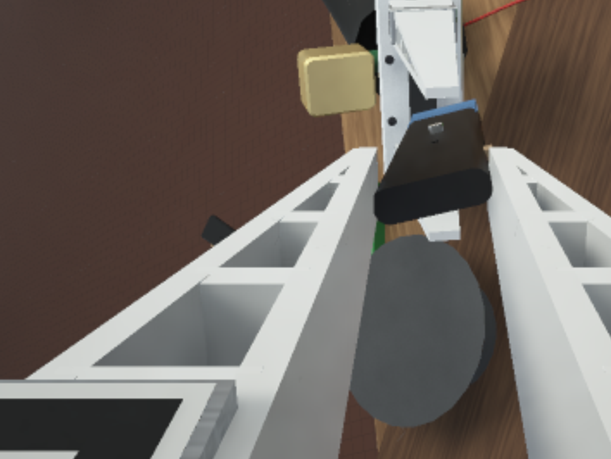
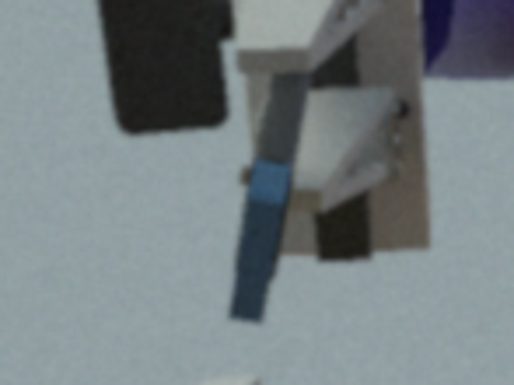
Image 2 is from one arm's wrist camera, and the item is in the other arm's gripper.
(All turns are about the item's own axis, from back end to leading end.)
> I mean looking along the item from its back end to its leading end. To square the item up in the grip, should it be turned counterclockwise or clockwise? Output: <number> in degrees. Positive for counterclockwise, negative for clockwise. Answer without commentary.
-15

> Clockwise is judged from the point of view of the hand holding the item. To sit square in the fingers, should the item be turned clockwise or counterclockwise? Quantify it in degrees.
Clockwise, 15°

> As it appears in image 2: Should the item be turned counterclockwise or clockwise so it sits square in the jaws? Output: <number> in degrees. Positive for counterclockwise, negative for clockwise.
15
